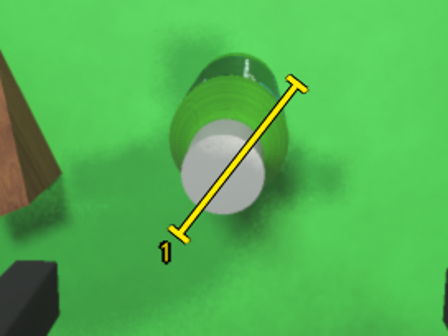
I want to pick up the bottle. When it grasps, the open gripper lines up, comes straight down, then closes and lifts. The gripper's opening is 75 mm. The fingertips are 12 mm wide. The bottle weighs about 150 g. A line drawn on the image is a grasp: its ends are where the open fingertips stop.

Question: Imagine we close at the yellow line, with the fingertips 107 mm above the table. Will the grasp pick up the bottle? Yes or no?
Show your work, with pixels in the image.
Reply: Open fingertips: [179, 234] and [297, 84]
Way in: clear.
The fingers overlap it by 22 mm from their tips.
Width at the pads: 28 mm
Once gripped, the pads press on it about 30° from head-on.
Weight: about 150 g
Center of mass: [232, 117], 5 mm horizontally from the middle of where it's gripped
The pads can hold that.
Answer: Yes
